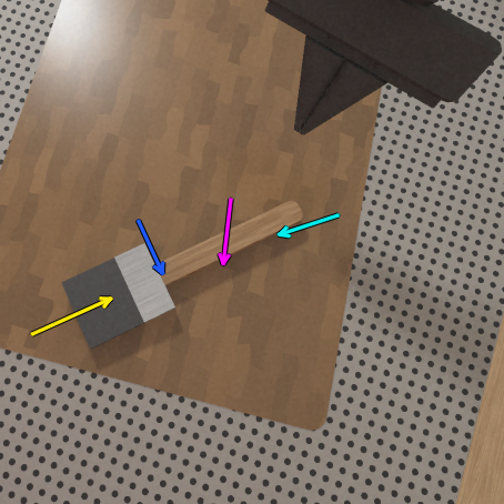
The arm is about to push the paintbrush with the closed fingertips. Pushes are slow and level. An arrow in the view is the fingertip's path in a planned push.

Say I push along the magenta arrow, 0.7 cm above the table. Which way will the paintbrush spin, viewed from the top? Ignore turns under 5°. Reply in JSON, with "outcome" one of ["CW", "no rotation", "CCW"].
{"outcome": "CW"}
